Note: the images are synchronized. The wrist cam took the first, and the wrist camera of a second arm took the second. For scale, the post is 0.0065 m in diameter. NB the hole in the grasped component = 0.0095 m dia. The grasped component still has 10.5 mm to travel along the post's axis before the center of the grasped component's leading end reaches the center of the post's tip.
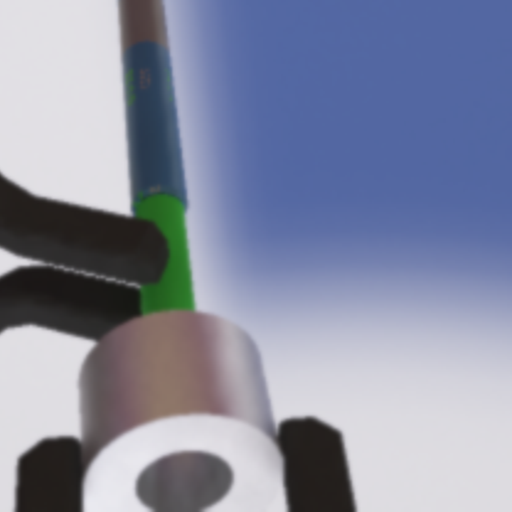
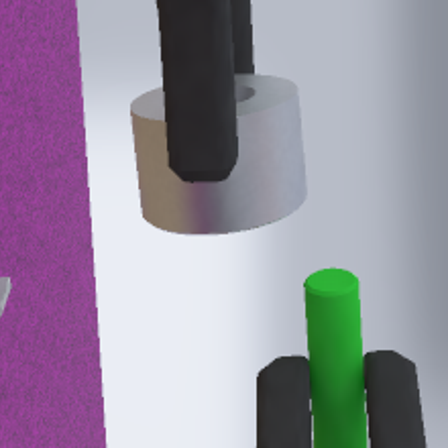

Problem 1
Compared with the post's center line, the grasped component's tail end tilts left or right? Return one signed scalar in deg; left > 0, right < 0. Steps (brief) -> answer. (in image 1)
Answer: Leading end at (170, 374)
10 mm back along its center line: (181, 458)
If it were straight, that would be at (178, 460)
The difference has a component of 3.4 px right
At about 10.39 px/mm, that's 3.4 / 10.39 = 0.3 mm
Its tail end leans asin(0.3 / 10) = 2° that way, so its leading end points left
Final answer: -2
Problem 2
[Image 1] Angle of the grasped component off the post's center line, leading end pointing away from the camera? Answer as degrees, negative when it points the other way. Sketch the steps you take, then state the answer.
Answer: If it were straight, the grasped component would be seen about 52° from end-on
It's seen about 50° from end-on
Its tail end leans 52 - 50 = 2° toward the camera, so its leading end points away from the camera
Final answer: +2
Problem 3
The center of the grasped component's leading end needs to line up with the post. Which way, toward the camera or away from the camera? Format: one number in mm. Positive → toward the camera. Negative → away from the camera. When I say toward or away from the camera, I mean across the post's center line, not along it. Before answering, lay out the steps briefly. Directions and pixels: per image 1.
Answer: Image 1: leading end at (170, 374), post at (174, 364)
Image 2: leading end at (225, 202), post at (331, 279)
Let g be the gap along the axis, d the offset away from image 1's camera, and s the offset to the right in image 1
s ≈ -0.5 mm
In image 1 it looks 0.9 mm out along the axis: 0.78 g + 0.62 d = 0.9
In image 2 it looks -11.7 mm across the axis (right is positive): 1.0 d + 0.01 s = -11.7
Solving: g = 10.4 mm, d = -11.7 mm
Final answer: -11.7
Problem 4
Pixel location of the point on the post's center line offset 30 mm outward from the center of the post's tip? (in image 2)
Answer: (316, 31)
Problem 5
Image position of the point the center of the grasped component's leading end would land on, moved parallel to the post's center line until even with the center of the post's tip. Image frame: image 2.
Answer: (231, 287)
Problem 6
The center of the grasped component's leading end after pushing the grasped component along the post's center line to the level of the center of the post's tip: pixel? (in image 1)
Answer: (163, 295)
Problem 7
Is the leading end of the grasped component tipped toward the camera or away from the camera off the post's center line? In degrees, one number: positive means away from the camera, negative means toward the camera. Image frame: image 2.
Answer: -2
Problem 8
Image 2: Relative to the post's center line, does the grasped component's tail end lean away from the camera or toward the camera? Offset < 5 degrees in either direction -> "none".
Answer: none
